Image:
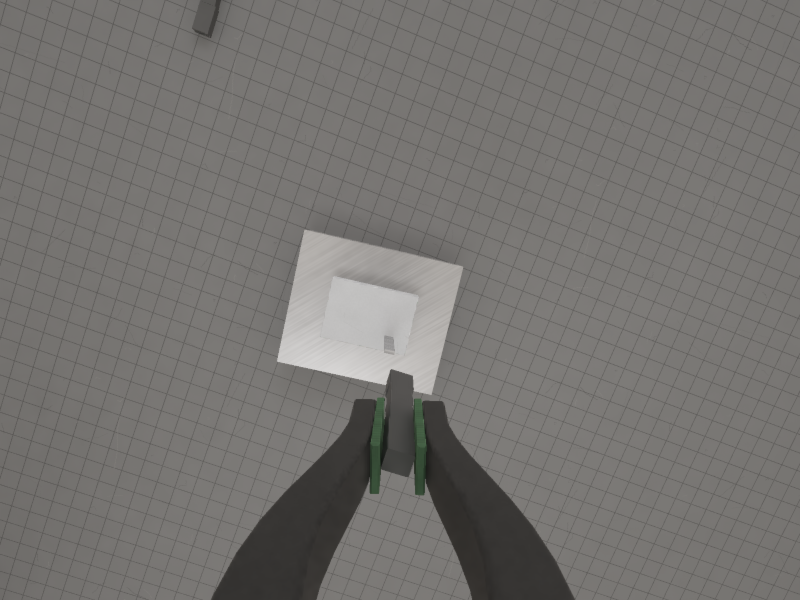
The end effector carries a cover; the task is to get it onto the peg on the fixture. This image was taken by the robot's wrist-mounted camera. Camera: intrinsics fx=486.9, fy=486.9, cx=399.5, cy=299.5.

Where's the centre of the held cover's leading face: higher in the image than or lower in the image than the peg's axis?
higher
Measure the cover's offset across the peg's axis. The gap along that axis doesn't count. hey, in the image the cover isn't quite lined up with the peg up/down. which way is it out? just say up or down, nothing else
up
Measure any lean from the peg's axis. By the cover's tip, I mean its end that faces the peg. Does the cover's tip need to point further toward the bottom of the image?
Yes
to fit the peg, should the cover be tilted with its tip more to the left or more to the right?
left
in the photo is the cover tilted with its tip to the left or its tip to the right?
right
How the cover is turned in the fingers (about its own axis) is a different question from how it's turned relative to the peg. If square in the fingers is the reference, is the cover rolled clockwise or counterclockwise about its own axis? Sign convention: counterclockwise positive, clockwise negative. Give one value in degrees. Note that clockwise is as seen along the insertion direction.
-16
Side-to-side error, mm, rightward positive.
3.4 mm
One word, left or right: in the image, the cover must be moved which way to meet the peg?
left
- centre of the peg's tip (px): [389, 352]
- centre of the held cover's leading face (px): [399, 378]
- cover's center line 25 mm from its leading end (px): [399, 402]
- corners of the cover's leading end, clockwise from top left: [390, 368], [413, 375], [408, 389], [386, 382]
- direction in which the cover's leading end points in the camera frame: [0.01, -0.16, 0.99]
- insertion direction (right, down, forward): [-0.03, -0.13, 0.99]
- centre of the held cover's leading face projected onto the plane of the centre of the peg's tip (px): [396, 349]
